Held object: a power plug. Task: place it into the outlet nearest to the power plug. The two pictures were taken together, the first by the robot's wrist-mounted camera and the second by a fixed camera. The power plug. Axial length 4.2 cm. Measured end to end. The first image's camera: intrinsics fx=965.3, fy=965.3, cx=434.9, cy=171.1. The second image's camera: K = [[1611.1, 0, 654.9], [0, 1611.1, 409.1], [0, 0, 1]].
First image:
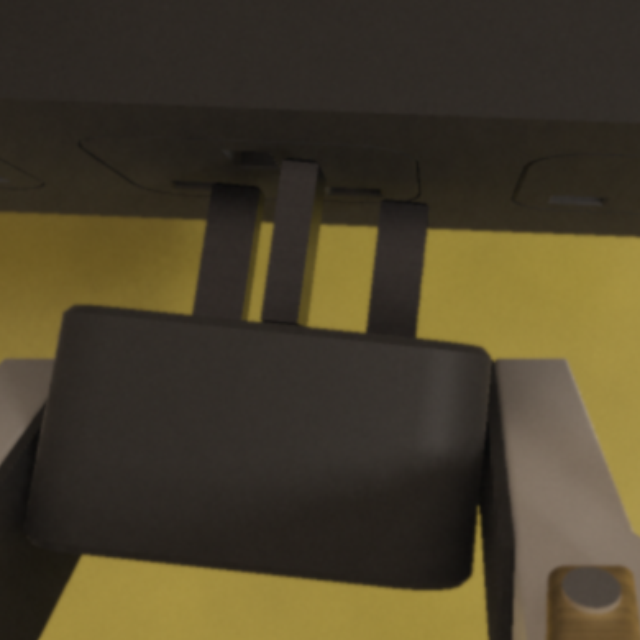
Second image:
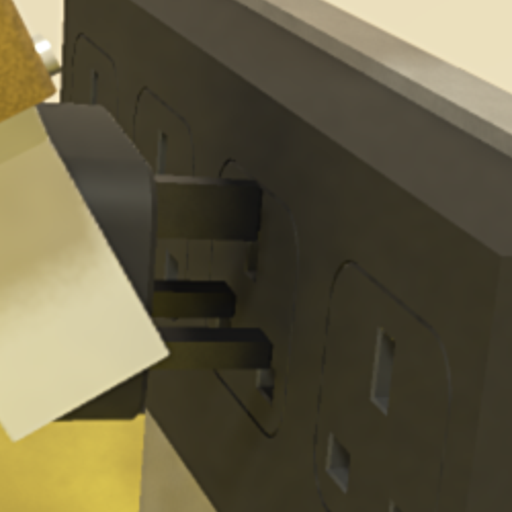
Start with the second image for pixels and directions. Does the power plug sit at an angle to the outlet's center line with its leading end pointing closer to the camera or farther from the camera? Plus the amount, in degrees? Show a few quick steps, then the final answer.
If it were straight, the power plug would be seen about 72° from end-on
It's seen about 76° from end-on
Its rear end leans 76 - 72 = 4° farther from the camera, so its leading end points closer to the camera
So: closer, 4 degrees

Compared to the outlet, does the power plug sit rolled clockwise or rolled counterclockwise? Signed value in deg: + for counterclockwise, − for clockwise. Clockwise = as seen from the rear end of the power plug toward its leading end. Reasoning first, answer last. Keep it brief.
Across its leading end, its midline runs from (248, 336) to (260, 183)
Matched to the outlet, that would run from (248, 336) to (260, 183)
So it's rolled about 0°
So: 0

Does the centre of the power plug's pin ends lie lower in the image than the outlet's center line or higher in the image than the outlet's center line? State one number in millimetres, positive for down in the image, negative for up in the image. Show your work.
Leading end at (254, 261), outlet at (248, 295)
Gap along the axis ≈ 2.1 mm
Pushed straight in, it lands at (268, 261)
Its miss has a component of 33.9 px up in the image
Scale that way ≈ 6.76 px/mm
Offset = 33.9 / 6.76 = 5.0 mm
So: -5.0

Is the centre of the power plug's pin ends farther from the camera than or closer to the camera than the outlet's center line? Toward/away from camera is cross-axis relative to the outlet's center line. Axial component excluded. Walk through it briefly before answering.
The second image: leading end at (254, 261), outlet at (248, 295)
The first image: leading end at (313, 179), outlet at (263, 173)
Let g be the gap along the axis, d the offset away from the second image's camera, and s the offset downward in the second image
s ≈ -5.0 mm
In the second image it looks -0.9 mm out along the axis: 0.95 g + 0.3 d = -0.9
In the first image it looks 6.0 mm across the axis (right is positive): -0.88 d + 0.47 s = 6.0
Solving: g = 2.0 mm, d = -9.5 mm
So: closer
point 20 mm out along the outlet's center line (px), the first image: (250, 329)
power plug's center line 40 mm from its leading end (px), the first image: (268, 524)
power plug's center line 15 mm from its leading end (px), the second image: (147, 257)
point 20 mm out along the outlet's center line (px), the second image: (112, 294)
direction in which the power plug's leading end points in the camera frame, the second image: [0.88, -0.01, 0.47]
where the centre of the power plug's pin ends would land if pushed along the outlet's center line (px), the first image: (315, 162)
